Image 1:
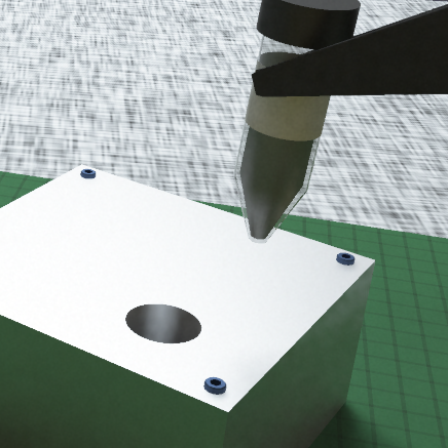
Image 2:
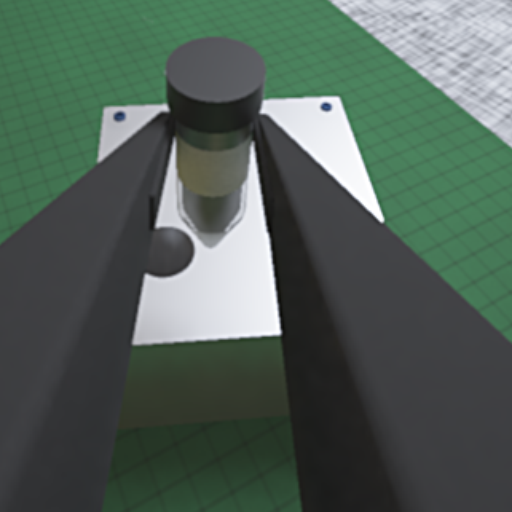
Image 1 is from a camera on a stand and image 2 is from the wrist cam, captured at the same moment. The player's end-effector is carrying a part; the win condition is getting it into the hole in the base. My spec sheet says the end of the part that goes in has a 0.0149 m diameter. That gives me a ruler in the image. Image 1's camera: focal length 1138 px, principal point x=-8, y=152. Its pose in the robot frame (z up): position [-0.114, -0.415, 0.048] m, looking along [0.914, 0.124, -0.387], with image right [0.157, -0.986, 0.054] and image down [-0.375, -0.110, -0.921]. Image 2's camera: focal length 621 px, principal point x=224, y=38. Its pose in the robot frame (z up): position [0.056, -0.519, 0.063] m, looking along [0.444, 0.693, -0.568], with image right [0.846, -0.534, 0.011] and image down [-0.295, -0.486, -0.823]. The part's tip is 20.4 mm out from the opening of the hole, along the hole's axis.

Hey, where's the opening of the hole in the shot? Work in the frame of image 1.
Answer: x=163, y=323

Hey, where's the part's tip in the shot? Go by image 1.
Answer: x=257, y=239

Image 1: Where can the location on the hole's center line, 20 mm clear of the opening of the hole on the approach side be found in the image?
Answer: x=174, y=239

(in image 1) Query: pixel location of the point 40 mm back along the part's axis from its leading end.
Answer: x=298, y=56

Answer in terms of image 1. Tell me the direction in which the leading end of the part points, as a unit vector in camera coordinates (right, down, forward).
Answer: [-0.10, 0.91, 0.40]

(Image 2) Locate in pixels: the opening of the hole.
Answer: x=164, y=251

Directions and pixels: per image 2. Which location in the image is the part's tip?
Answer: x=210, y=241

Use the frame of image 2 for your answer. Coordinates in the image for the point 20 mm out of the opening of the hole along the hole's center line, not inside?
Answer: x=161, y=199

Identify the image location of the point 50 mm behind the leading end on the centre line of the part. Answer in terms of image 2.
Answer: x=215, y=76

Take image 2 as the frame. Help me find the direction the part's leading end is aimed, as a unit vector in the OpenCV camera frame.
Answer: [-0.03, 0.79, 0.61]

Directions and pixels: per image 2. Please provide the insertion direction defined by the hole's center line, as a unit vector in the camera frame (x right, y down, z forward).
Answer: [-0.01, 0.82, 0.57]

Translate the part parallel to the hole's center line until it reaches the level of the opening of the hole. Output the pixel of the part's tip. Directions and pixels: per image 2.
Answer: x=210, y=293

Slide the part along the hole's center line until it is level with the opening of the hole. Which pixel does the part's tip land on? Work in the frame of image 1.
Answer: x=243, y=324

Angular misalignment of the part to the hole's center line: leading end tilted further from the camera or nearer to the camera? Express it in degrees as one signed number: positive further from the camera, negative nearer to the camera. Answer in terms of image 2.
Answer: 2.9

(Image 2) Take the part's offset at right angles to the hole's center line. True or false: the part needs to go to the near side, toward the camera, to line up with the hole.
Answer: False

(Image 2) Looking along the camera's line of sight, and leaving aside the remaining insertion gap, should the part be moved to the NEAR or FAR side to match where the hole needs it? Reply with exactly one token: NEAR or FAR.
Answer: FAR

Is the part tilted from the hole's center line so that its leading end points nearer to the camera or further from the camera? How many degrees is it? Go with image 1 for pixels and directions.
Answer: further, 0.2 degrees
